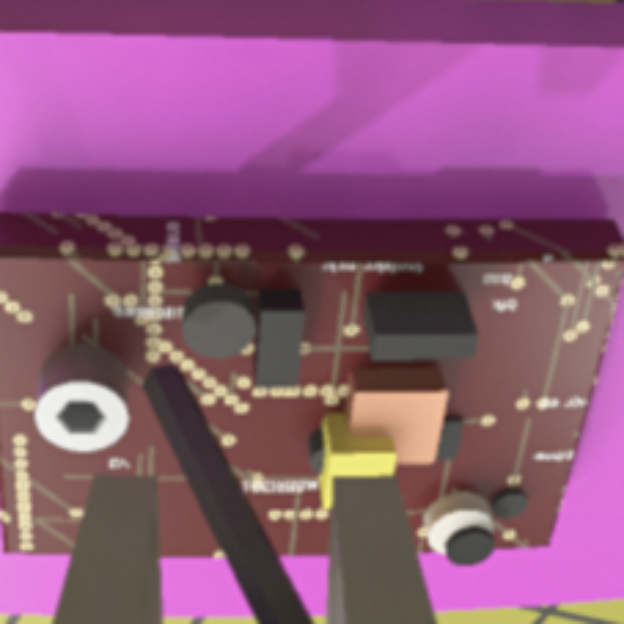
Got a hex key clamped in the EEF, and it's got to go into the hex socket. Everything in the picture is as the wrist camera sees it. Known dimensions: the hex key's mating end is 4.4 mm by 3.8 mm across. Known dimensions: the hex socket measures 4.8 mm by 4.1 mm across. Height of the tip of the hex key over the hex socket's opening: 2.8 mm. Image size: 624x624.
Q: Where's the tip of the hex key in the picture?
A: (161, 378)

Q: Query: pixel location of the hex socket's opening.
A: (81, 417)

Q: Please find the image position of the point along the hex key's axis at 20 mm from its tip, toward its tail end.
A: (232, 520)

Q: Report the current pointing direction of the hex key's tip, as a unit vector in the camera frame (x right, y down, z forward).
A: [-0.35, -0.44, 0.83]

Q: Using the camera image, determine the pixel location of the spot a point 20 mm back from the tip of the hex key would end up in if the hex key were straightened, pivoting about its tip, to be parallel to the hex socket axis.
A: (164, 526)

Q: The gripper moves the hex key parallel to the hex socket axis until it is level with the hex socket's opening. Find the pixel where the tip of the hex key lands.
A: (161, 359)

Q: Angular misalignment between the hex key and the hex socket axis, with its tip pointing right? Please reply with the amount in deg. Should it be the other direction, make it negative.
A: -17

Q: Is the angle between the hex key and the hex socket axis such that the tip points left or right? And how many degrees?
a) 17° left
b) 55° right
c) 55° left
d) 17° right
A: a

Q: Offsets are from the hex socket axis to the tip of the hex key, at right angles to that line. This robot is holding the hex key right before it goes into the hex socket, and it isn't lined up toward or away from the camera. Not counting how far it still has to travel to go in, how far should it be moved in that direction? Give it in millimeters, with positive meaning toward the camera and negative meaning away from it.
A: -8.1 mm

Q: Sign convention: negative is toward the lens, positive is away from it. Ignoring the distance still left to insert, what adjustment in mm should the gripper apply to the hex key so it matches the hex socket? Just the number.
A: 8.1

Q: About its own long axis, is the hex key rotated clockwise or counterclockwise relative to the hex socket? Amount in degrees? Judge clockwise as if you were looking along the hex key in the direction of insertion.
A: 3° counterclockwise
